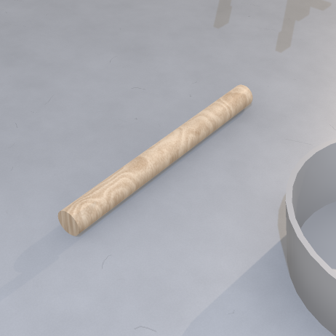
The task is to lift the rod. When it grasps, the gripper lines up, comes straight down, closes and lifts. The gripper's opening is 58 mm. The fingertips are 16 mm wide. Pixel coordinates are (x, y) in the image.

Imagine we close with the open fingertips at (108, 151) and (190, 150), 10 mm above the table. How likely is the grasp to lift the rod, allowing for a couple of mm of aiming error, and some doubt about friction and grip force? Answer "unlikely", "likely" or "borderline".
borderline
